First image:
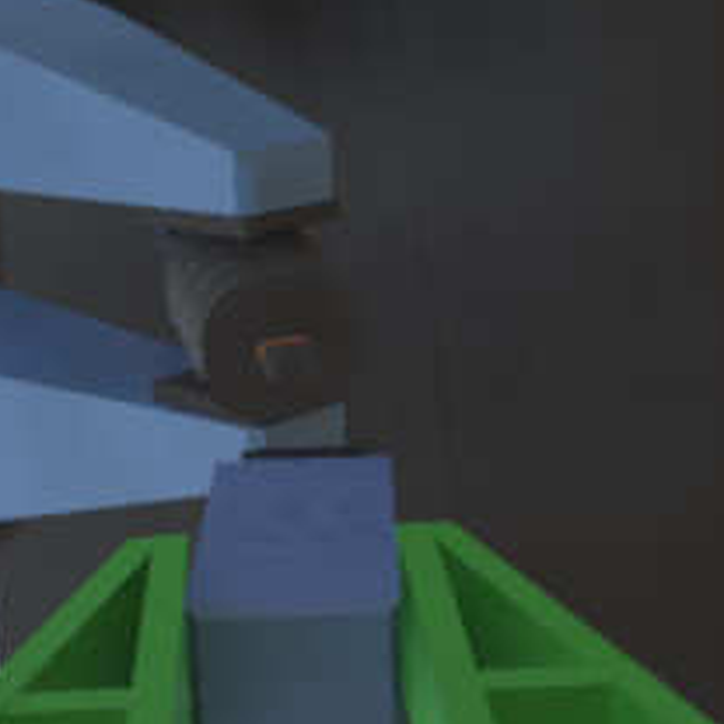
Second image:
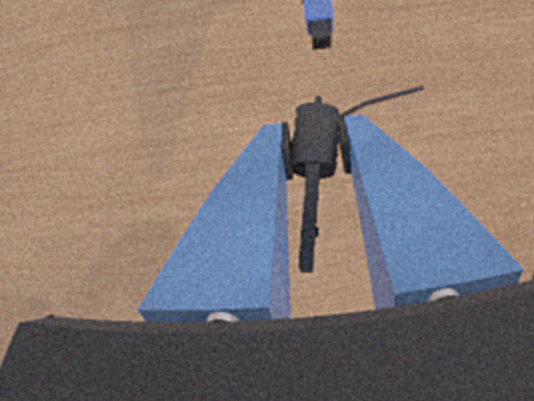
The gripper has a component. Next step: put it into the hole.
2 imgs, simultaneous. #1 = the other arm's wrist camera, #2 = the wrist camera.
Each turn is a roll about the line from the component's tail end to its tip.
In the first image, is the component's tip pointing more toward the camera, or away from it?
Toward
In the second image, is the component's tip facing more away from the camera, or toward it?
Away
